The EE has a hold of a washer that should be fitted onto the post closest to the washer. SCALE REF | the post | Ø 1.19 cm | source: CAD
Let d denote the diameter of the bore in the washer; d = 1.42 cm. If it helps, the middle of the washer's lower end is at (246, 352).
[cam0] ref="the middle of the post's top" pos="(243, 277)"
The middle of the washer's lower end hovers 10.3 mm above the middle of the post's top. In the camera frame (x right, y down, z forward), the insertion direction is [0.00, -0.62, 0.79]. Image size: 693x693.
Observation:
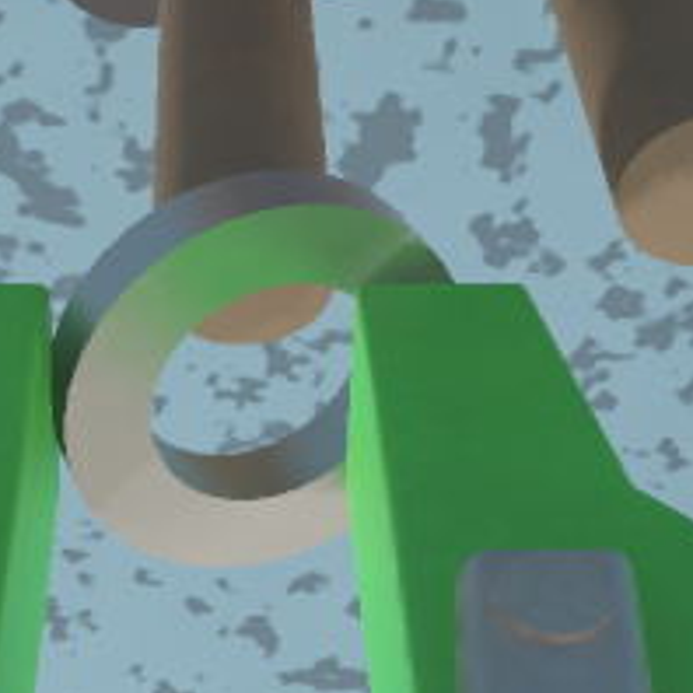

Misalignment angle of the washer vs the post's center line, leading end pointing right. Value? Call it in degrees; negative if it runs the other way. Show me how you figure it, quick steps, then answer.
Leading end at (246, 352)
10 mm back along its center line: (311, 455)
If it were straight, that would be at (250, 485)
The difference has a component of 62.0 px right
At about 19.2 px/mm, that's 62.0 / 19.2 = 3.2 mm
Its back end leans asin(3.2 / 10) = 19° that way, so its leading end points left
Answer: -19
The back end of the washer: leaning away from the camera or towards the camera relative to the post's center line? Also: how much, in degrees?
9° towards
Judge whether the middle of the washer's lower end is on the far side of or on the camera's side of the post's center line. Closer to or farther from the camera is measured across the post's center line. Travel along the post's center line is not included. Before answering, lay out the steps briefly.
Leading end at (246, 352), post at (243, 277)
Gap along the axis ≈ 10.3 mm
Pushed straight on, it lands at (242, 236)
Its miss has a component of 40.4 px towards the camera
Scale that way ≈ 12.15 px/mm
Offset = 40.4 / 12.15 = 3.3 mm
Answer: Camera's side
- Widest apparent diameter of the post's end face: 187 px
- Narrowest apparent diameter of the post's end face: 140 px
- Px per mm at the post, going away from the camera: 11.9
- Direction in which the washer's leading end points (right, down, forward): [-0.32, -0.45, 0.84]
